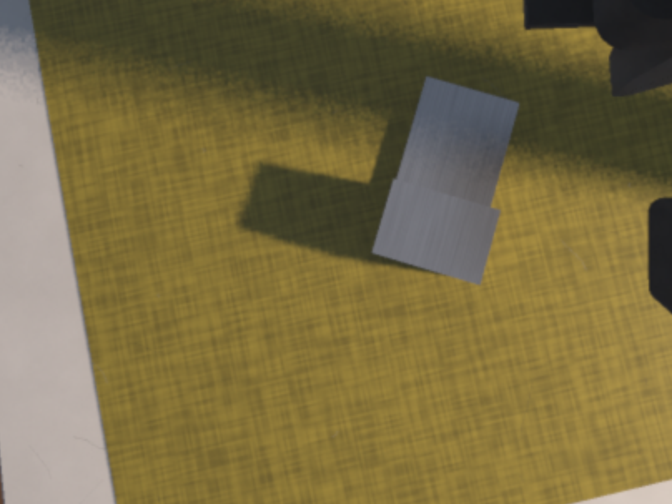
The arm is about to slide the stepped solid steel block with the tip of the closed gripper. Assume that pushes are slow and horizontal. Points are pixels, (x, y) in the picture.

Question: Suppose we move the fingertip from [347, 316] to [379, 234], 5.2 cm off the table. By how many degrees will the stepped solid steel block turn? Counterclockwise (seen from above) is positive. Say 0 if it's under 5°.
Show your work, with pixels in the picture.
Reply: In the picture, it goes mostly up.
The center of mass is at [439, 209].
The push's line passes left of the center of mass.
Pushing up, left of the center of mass, turns it clockwise.
Answer: -17
